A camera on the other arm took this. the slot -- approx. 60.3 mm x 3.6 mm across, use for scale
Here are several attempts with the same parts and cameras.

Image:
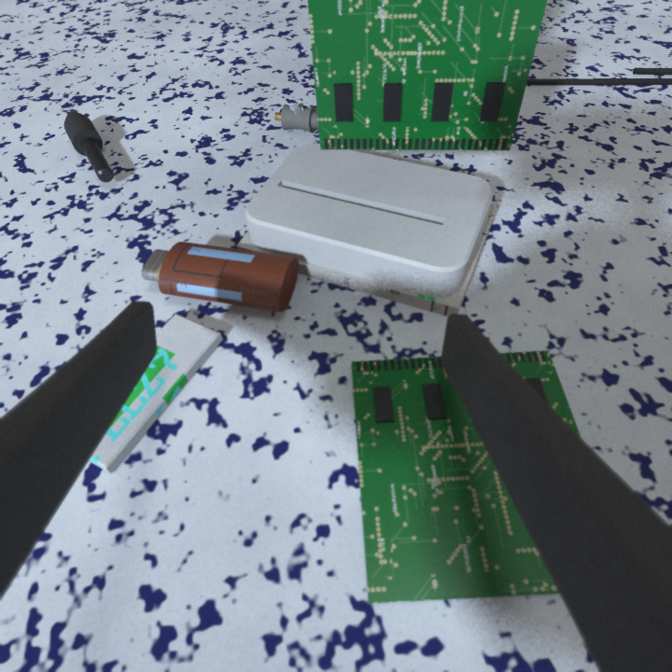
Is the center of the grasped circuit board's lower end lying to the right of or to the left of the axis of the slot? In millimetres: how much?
17.3 mm right

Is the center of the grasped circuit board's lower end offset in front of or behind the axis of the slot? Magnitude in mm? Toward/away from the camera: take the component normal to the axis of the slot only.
2.7 mm behind

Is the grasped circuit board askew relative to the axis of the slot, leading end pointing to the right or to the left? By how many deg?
0.6° right

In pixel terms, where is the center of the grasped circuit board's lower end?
(413, 149)

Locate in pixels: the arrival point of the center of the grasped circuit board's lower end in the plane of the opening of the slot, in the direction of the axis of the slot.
(409, 197)

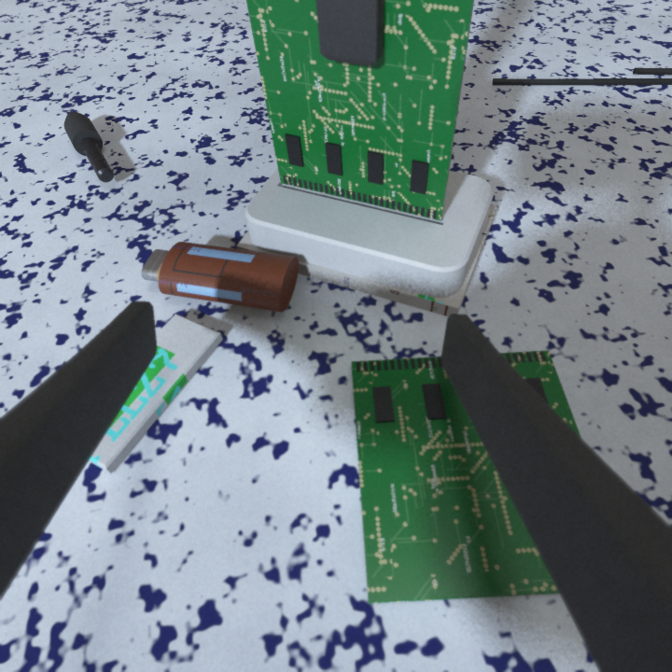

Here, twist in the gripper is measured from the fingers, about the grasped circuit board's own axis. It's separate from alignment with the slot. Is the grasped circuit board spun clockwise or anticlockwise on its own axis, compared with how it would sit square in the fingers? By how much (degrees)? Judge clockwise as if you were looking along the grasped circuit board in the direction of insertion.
0.0°

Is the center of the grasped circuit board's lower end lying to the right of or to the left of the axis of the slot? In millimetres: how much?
0.1 mm right

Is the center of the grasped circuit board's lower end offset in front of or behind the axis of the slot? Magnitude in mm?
0.1 mm behind

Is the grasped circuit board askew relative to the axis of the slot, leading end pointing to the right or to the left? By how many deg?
1.2° right

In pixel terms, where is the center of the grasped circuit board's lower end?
(357, 200)

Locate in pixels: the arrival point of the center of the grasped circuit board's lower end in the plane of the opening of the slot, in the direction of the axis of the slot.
(358, 201)

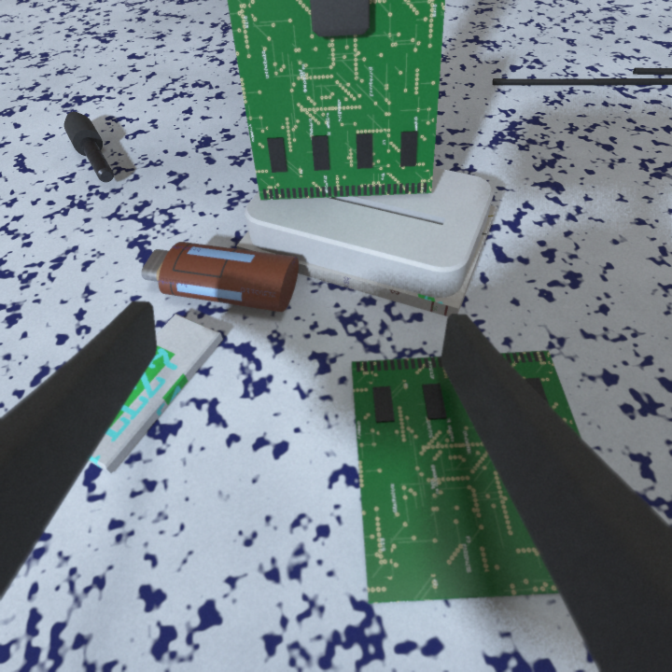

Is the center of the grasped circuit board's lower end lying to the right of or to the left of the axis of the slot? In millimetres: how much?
4.3 mm left

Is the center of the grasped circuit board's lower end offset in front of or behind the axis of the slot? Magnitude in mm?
2.0 mm behind

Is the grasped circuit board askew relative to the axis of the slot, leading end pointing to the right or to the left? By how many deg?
1.0° right

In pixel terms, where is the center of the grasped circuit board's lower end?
(345, 196)

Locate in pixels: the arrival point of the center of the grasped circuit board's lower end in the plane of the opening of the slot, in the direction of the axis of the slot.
(345, 198)

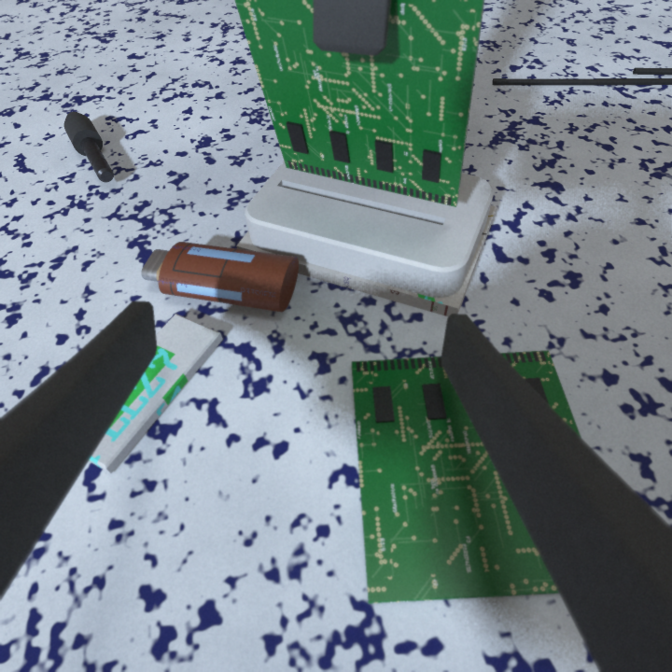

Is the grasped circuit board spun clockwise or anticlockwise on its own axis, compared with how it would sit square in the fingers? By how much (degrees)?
14.1° clockwise

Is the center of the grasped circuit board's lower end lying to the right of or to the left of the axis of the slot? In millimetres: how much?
3.3 mm right

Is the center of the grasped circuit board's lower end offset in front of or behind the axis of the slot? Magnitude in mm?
3.5 mm in front

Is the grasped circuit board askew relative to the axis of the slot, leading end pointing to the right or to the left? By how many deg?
4.9° right

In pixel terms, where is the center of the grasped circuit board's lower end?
(367, 185)

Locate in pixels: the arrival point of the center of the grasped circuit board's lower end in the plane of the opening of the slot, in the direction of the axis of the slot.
(367, 207)

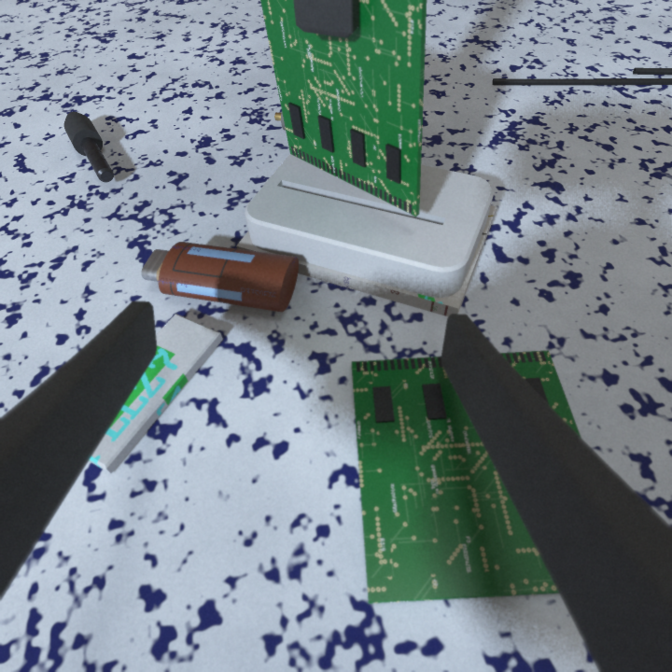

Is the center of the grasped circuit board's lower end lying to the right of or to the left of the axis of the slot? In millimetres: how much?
2.7 mm left

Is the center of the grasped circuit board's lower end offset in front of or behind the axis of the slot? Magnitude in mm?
2.8 mm behind

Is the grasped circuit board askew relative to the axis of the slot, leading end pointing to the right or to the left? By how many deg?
3.5° right

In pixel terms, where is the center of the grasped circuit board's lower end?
(349, 182)

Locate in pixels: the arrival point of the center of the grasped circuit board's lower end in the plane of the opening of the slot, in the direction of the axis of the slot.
(349, 196)
